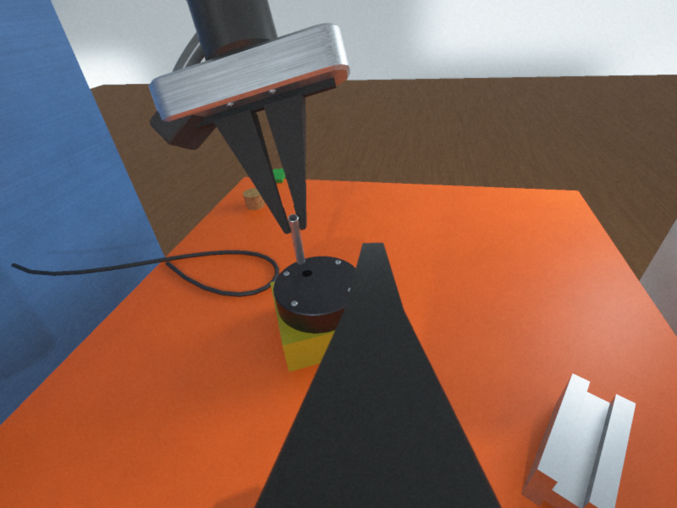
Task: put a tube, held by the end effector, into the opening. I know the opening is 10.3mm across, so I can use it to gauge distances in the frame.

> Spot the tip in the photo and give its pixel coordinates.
[300, 260]
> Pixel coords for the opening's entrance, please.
[307, 273]
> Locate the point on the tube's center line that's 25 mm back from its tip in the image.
[298, 246]
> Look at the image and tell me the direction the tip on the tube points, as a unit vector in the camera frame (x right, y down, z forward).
[0.01, 0.56, 0.83]
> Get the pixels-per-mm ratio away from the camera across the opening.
0.7
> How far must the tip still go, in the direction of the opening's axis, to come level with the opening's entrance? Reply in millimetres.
8 mm
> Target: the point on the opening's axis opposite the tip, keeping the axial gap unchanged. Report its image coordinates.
[306, 267]
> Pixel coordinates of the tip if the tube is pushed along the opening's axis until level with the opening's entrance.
[301, 267]
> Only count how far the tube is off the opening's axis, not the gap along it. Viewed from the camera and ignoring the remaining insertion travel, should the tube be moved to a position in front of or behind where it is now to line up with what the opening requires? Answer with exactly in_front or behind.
in_front
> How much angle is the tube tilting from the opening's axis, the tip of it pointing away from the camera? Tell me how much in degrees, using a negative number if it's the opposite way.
+19
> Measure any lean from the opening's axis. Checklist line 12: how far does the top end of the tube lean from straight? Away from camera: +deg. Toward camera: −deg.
-19°
